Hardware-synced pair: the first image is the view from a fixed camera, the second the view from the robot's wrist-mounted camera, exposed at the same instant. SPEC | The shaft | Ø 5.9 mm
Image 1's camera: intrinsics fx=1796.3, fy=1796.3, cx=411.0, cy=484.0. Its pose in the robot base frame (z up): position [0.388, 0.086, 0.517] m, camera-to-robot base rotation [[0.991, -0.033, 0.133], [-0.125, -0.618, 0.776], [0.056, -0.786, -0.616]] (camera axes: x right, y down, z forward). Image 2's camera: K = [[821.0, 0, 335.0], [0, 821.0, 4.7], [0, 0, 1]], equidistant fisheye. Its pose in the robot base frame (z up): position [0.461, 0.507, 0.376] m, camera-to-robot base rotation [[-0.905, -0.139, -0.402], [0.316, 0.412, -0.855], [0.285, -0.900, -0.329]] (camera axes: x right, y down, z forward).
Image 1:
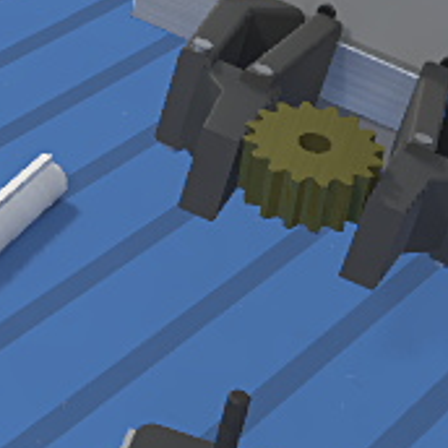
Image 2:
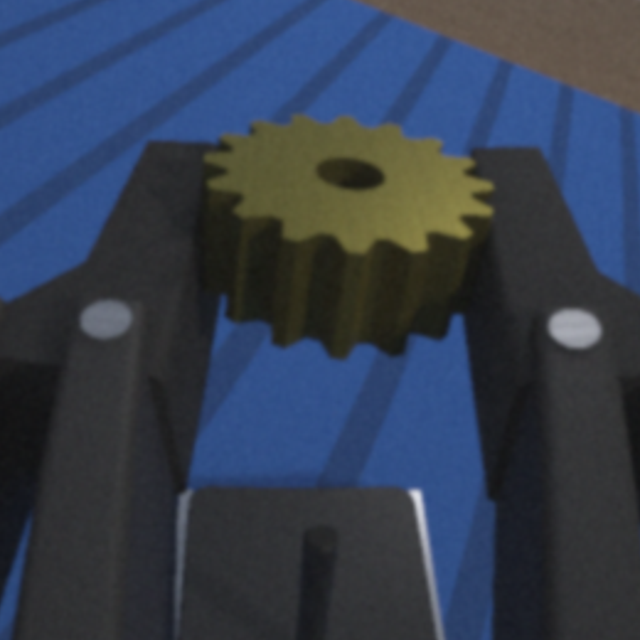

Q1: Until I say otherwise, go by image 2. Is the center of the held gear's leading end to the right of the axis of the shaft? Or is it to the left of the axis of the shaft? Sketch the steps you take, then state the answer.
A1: Leading end at (335, 272), shaft at (321, 536)
Gap along the axis ≈ 59.4 mm
Pushed straight on, it lands at (312, 545)
Its miss has a component of 7.4 px to the left
Scale that way ≈ 6.27 px/mm
Offset = 7.4 / 6.27 = 1.2 mm
Final answer: left

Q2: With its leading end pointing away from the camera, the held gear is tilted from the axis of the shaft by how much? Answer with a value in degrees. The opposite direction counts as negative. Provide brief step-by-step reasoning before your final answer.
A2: Leading end at (335, 272)
10 mm back along its center line: (347, 196)
If it were straight, that would be at (341, 200)
The difference has a component of 5.1 px further from the camera
At about 5.18 px/mm, that's 5.1 / 5.18 = 1.0 mm
Its back end leans asin(1.0 / 10) = 6° that way, so its leading end points nearer to the camera
Final answer: -6

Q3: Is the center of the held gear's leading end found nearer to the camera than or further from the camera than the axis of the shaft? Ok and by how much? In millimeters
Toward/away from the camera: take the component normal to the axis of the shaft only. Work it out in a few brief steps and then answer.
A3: Image 2: leading end at (335, 272), shaft at (321, 536)
Image 1: leading end at (305, 190), shaft at (240, 395)
Let g be the gap along the axis, d the offset away from image 2's camera, and s the offset to the right in image 2
s ≈ -1.2 mm
In image 2 it looks 30.0 mm out along the axis: 0.53 g + 0.85 d + 0.01 s = 30.0
In image 1 it looks 48.3 mm out along the axis: 0.8 g - 0.6 d + 0.11 s = 48.3
Solving: g = 59.3 mm, d = -1.7 mm
Final answer: 1.7 mm nearer
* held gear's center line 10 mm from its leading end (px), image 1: (312, 153)
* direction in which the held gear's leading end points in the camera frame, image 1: [-0.20, 0.70, 0.69]
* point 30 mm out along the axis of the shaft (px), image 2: (331, 424)
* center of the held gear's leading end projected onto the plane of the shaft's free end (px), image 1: (247, 392)

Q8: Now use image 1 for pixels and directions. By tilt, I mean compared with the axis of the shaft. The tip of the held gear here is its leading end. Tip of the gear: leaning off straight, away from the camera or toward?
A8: Away

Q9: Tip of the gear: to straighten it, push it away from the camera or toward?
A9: Toward
